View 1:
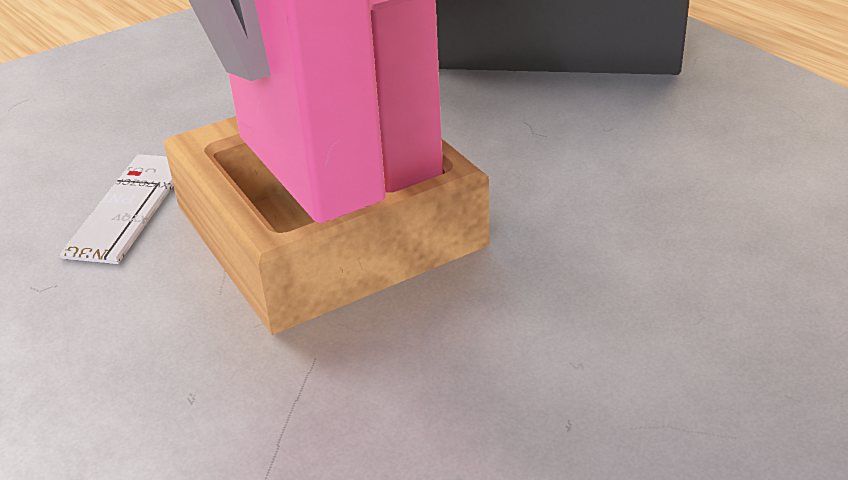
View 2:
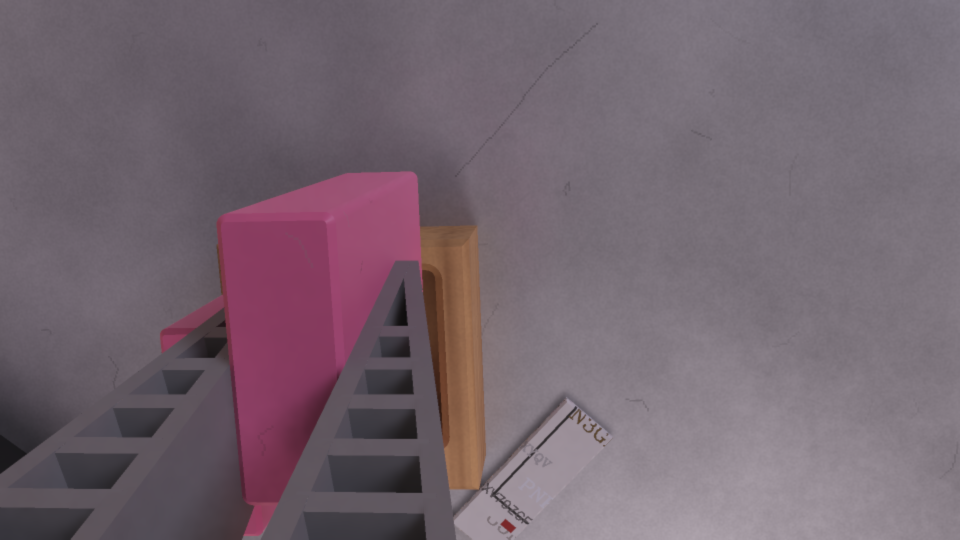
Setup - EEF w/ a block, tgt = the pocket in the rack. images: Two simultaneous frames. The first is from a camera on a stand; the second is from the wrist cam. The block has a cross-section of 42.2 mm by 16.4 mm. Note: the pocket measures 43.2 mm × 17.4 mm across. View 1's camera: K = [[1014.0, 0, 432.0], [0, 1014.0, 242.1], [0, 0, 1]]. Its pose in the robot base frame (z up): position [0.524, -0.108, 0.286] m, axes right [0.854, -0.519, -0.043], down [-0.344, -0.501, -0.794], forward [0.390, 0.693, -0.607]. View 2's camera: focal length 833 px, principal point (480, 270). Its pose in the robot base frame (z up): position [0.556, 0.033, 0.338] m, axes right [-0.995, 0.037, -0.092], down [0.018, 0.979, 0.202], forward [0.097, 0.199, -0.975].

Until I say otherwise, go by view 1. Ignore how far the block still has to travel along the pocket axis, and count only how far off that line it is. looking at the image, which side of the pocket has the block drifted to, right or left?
right
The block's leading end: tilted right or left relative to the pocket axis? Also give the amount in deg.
0°
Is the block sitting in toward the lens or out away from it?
in
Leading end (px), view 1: (309, 167)
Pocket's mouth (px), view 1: (274, 174)
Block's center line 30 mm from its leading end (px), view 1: (292, 43)
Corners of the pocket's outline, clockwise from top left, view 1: (209, 147), (271, 127), (346, 204), (278, 229)
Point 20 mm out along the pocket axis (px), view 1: (263, 103)
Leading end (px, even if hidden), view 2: (385, 269)
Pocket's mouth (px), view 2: (402, 360)
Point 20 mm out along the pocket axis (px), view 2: (385, 388)
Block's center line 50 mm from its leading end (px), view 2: (320, 332)
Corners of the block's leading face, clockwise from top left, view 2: (346, 177), (413, 175), (422, 359), (357, 359)
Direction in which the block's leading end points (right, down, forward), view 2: [0.09, -0.20, 0.98]
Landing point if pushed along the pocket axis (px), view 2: (398, 256)
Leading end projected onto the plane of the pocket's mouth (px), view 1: (317, 226)
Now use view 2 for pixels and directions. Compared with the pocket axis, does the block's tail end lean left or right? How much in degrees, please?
0°
